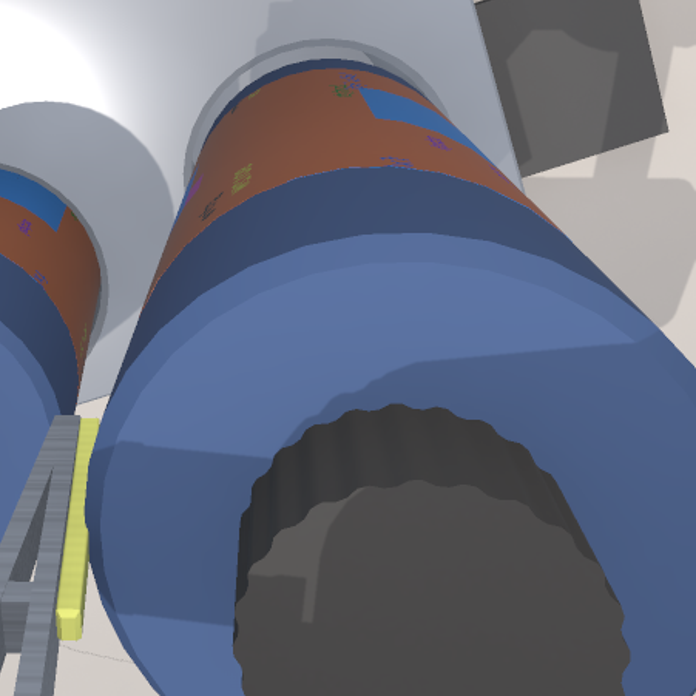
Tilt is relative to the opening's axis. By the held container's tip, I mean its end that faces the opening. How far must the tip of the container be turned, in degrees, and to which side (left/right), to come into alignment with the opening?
7 degrees, left
